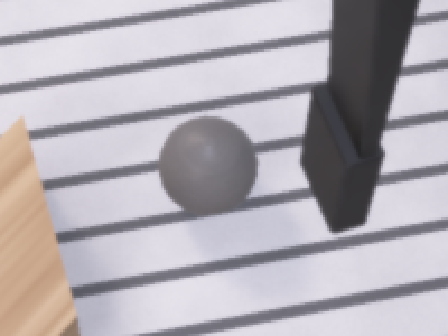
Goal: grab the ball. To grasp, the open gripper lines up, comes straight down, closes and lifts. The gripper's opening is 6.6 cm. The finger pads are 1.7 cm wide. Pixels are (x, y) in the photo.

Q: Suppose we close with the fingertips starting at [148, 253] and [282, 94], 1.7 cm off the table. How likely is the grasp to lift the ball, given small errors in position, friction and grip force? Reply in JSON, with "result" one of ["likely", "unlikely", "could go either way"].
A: {"result": "could go either way"}
